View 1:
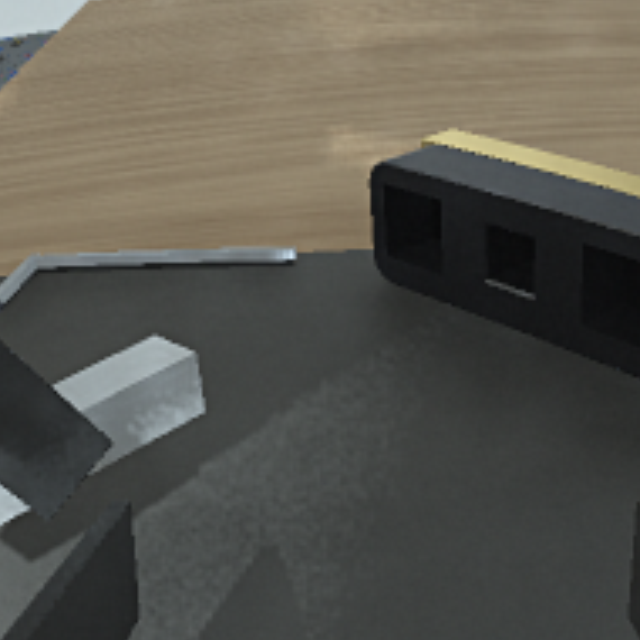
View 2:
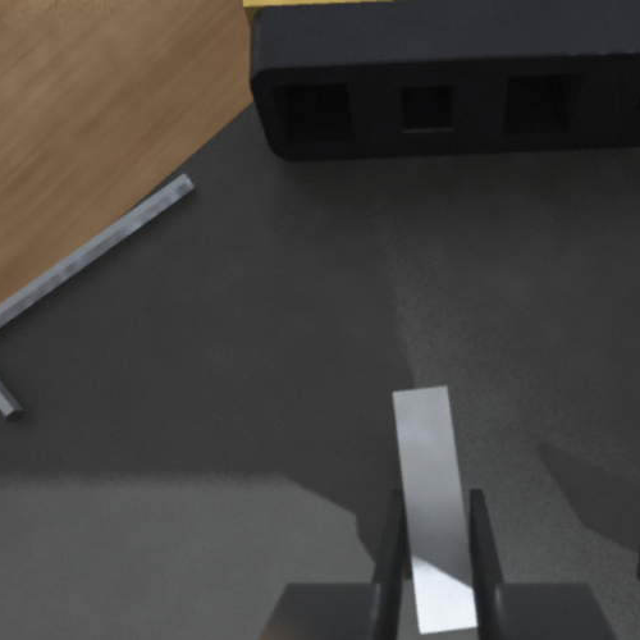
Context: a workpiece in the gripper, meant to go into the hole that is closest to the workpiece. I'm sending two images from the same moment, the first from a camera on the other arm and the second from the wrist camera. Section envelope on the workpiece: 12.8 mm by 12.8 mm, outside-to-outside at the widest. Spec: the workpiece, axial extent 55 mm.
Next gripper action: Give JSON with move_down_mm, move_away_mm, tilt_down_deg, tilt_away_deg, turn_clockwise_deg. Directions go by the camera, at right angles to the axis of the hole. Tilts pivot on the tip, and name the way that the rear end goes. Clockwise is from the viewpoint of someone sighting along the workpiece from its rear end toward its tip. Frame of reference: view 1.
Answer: {"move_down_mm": 6.5, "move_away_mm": -3.3, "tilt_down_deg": -2, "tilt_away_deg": 3, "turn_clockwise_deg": 0}

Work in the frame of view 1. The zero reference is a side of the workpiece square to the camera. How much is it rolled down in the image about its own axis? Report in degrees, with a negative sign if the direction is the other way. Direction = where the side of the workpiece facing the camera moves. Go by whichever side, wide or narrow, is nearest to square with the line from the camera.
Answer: 32
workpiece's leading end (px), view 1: [179, 373]
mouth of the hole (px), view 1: [508, 259]
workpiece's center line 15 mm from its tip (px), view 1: [117, 405]
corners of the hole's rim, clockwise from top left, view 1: [485, 224], [532, 238], [531, 296], [485, 279]
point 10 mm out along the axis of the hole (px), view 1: [480, 272]
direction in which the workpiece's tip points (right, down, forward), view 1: [0.67, -0.45, 0.59]
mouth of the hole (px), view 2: [428, 110]
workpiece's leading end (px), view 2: [420, 399]
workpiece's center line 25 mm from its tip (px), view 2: [432, 498]
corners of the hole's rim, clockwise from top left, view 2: [401, 89], [454, 87], [453, 129], [403, 131]
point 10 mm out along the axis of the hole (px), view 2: [429, 139]
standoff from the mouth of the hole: 89.0 mm
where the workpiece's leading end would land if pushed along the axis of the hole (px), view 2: [405, 100]
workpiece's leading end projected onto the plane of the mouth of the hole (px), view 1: [488, 238]

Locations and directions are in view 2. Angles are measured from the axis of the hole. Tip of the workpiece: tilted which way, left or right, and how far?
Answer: 4° to the left
